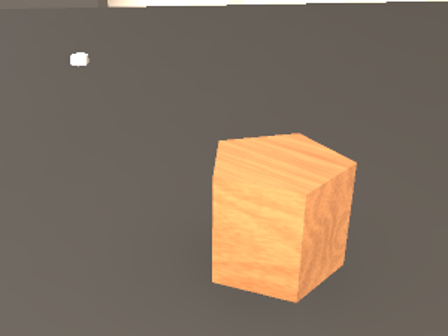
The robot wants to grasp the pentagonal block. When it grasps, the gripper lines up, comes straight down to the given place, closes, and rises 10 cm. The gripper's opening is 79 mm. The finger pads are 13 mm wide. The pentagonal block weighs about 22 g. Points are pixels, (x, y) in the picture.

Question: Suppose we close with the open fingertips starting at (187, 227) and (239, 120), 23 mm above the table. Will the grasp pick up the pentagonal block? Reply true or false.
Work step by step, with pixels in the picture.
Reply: Way in: clear.
The fingers overlap it by 10 mm from their tips.
They meet a corner or a slope.
That's too steep for friction to hold.
Answer: false
